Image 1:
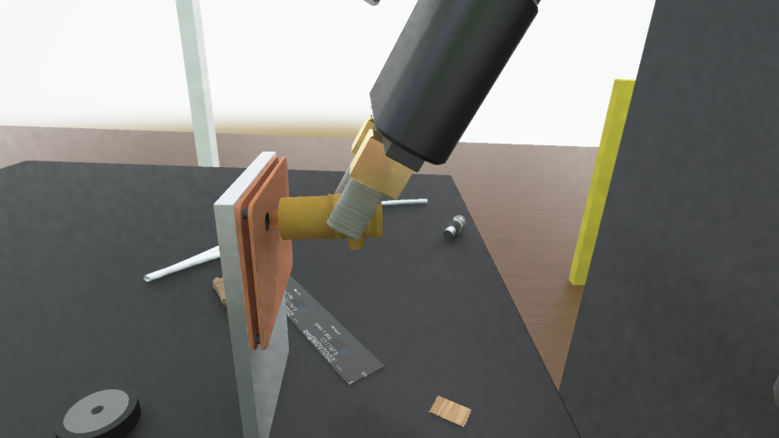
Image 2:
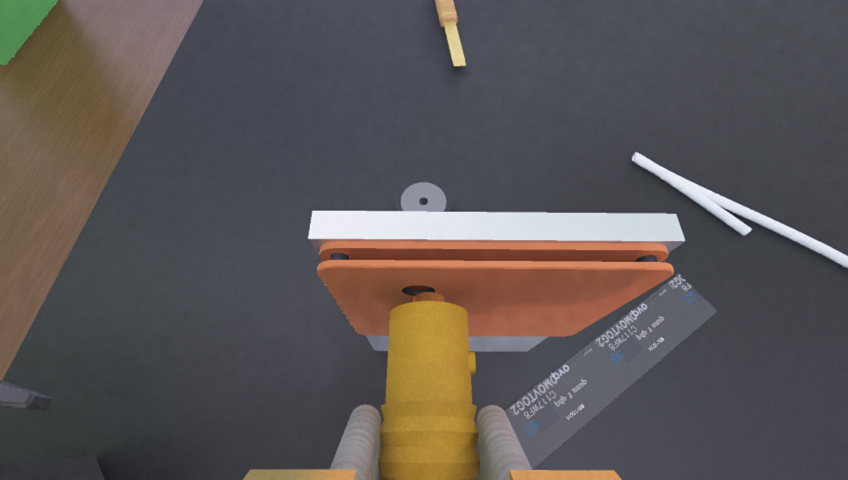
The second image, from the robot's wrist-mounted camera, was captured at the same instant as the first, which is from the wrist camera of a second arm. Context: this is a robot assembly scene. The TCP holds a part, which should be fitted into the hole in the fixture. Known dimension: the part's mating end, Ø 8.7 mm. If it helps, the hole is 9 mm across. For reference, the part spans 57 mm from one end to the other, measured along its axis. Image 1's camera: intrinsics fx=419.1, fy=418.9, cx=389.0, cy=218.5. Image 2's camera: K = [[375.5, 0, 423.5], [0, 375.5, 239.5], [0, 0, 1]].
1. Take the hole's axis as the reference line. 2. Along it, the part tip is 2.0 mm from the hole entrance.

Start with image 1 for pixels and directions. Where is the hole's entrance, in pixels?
(267, 221)
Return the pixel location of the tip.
(272, 219)
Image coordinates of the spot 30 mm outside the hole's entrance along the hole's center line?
(326, 222)
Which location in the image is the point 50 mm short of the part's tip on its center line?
(368, 215)
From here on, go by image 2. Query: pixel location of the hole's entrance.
(418, 290)
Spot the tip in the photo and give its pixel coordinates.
(428, 297)
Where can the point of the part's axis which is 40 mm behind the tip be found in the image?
(428, 453)
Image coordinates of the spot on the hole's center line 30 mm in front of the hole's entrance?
(417, 400)
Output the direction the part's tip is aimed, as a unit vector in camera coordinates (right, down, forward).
[0.01, -0.87, 0.50]
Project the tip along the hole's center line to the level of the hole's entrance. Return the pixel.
(428, 290)
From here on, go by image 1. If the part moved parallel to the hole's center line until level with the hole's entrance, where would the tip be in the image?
(268, 219)
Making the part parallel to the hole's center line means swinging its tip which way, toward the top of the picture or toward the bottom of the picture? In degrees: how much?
up, 3 degrees
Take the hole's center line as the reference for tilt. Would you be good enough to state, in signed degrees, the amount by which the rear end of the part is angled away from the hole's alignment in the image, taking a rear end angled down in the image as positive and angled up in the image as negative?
-3°
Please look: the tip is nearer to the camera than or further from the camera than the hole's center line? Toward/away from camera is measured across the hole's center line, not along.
further
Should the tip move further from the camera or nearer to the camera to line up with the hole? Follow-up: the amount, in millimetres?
nearer, 2.7 mm
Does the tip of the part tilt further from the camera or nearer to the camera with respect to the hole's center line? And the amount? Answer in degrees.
further, 1 degree
